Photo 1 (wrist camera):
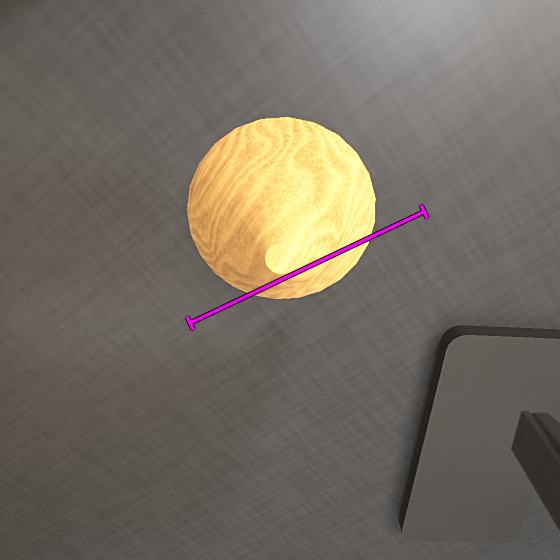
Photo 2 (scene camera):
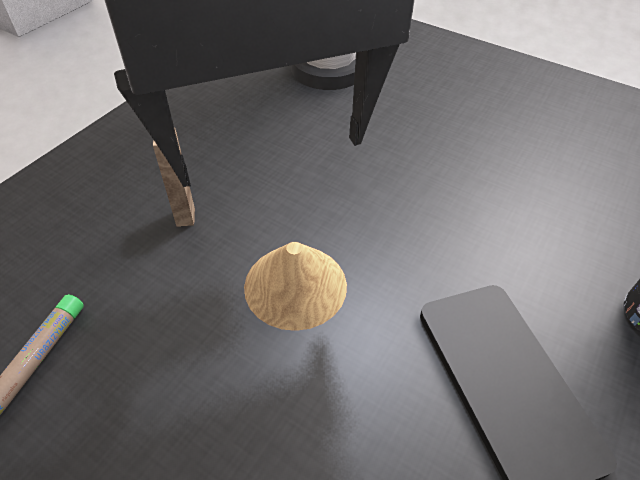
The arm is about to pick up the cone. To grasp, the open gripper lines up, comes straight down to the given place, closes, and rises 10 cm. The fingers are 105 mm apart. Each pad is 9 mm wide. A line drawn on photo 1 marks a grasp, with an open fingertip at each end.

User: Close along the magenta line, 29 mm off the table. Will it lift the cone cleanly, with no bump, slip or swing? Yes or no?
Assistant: No
